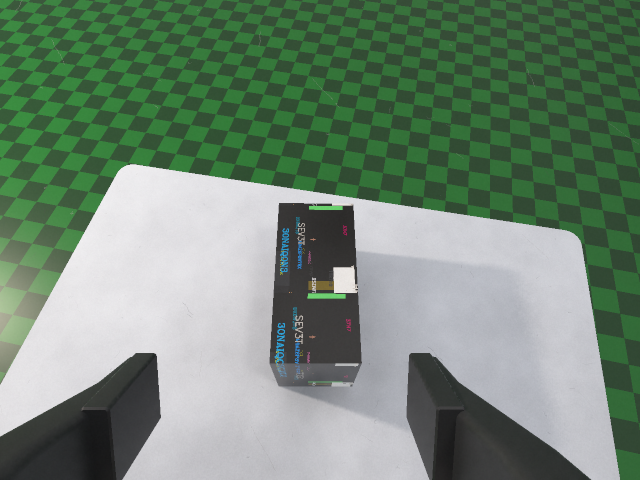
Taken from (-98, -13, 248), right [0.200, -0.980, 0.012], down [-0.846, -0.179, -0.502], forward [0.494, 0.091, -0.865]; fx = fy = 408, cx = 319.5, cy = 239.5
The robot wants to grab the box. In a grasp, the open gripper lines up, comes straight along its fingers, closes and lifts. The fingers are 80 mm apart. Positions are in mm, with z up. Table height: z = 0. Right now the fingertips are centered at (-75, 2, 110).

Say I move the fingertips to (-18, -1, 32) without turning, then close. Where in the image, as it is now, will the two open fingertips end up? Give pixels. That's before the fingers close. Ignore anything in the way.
(250, 309) and (393, 309)

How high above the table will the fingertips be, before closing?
32 mm

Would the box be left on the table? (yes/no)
no
